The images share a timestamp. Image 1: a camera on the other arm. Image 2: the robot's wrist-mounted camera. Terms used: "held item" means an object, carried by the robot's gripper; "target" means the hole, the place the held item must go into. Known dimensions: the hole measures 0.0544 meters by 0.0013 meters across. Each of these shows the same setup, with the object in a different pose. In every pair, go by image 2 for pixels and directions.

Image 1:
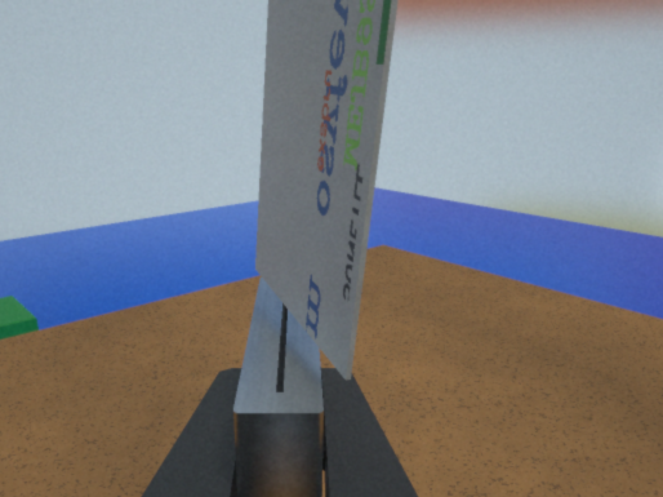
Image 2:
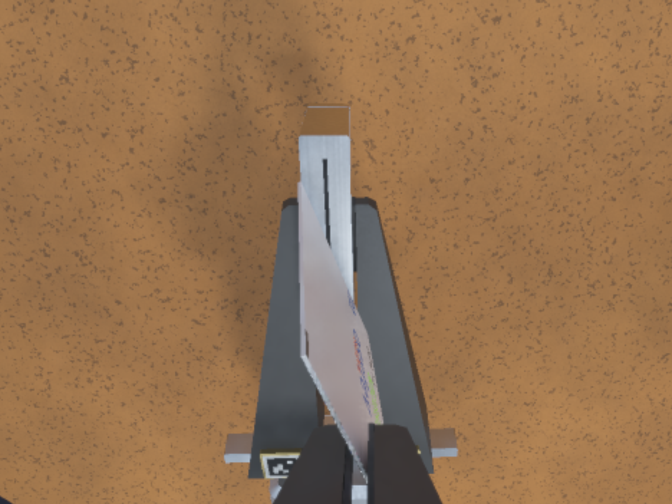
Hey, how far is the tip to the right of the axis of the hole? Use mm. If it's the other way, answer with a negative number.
+2.3
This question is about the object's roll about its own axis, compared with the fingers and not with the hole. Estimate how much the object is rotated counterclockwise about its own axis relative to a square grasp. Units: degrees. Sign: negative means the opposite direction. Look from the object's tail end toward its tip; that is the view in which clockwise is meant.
+19
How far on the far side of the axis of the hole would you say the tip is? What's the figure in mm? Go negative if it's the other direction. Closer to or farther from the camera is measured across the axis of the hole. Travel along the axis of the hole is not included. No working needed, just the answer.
+2.8

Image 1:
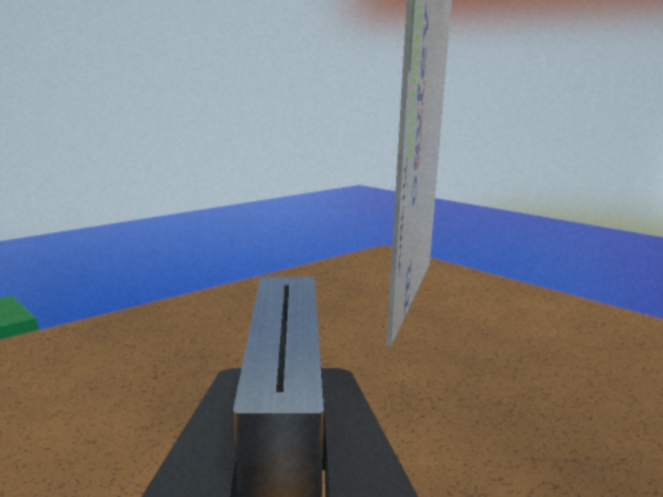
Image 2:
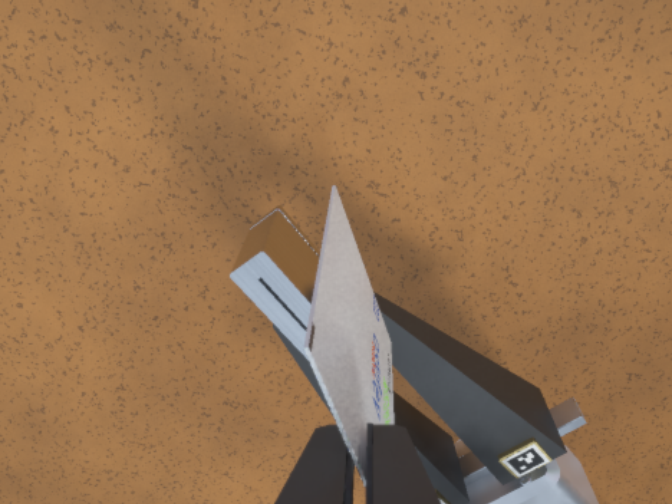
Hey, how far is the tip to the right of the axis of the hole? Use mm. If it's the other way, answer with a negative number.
+12.6
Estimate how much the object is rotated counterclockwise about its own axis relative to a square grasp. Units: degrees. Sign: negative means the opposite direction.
+17
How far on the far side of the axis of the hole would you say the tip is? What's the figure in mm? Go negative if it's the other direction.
-27.8

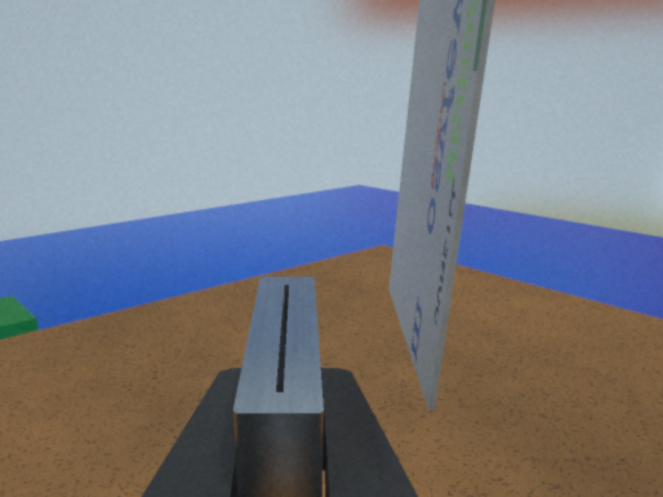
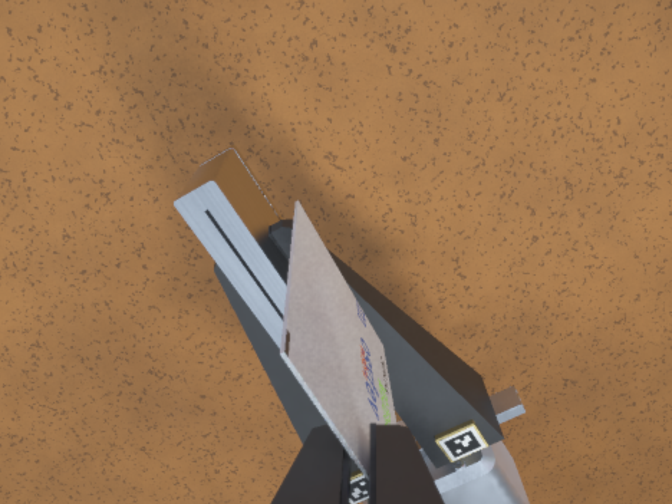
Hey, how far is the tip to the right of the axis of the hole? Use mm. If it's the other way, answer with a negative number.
+24.1
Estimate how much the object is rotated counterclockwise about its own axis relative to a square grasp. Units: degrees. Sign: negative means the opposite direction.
+27
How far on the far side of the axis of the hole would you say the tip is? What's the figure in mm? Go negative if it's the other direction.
-7.6

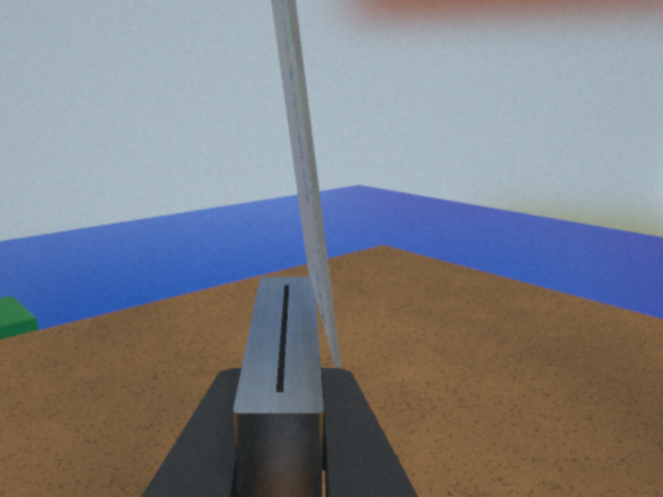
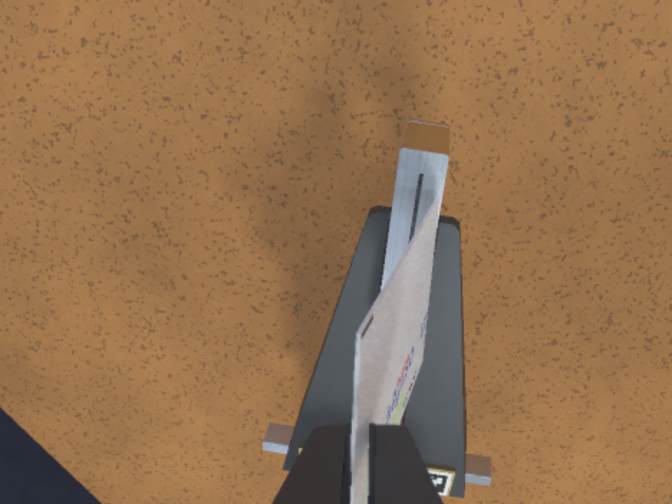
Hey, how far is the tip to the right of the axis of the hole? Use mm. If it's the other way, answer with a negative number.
+7.3
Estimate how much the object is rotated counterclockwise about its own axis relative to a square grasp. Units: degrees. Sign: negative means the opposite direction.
-3
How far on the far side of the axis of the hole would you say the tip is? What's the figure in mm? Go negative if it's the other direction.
+4.2

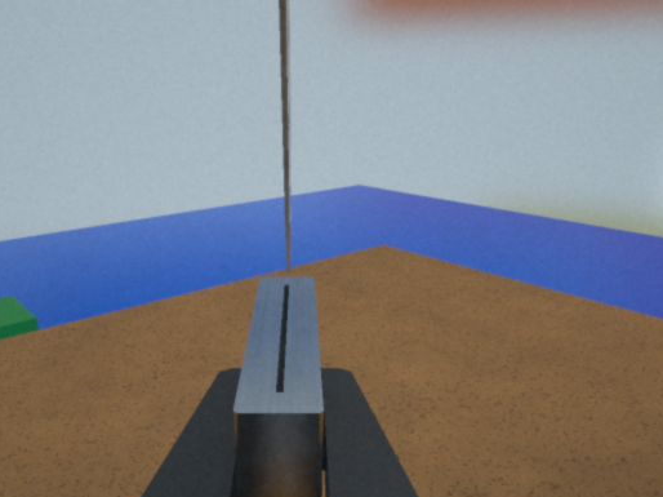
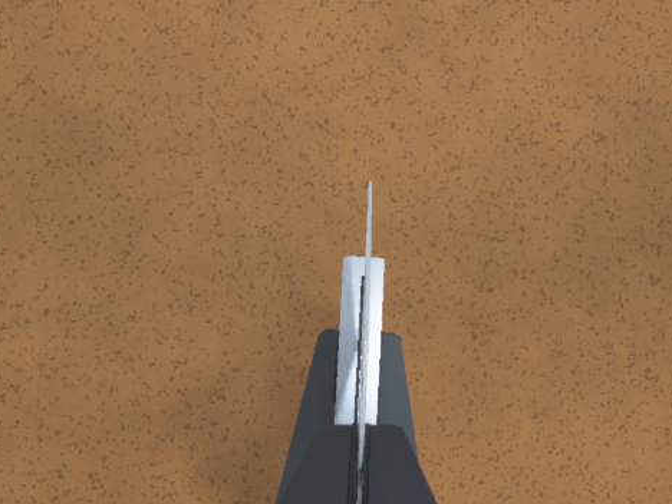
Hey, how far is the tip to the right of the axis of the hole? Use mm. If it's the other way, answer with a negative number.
+2.0
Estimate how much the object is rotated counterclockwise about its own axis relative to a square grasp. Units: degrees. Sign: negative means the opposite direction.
-3
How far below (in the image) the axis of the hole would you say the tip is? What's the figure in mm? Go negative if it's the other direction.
-24.8
